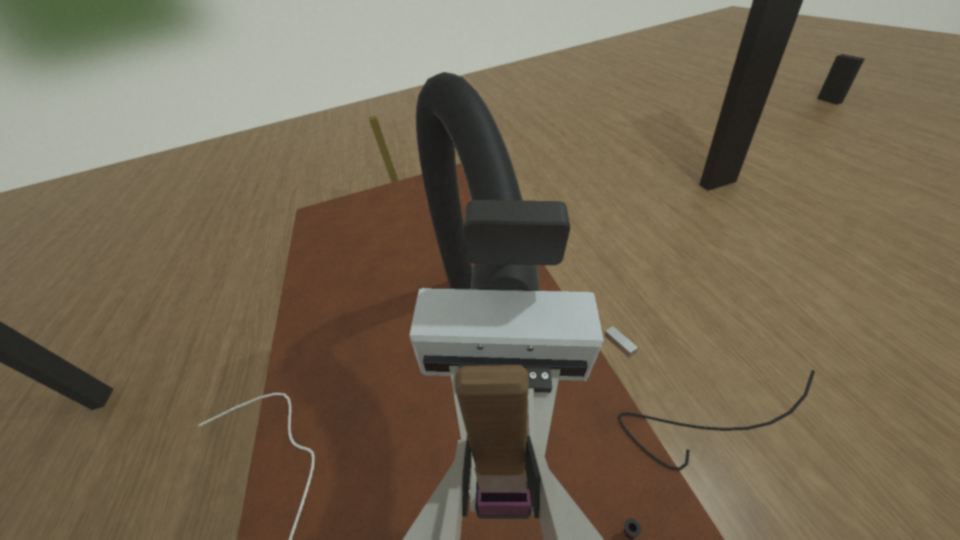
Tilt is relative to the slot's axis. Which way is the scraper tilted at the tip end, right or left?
Right
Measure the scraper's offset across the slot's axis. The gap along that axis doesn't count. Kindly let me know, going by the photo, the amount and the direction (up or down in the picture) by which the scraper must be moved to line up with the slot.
Up, 1.7 mm
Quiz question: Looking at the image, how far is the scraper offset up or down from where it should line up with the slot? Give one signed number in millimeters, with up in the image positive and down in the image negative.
-1.7 mm
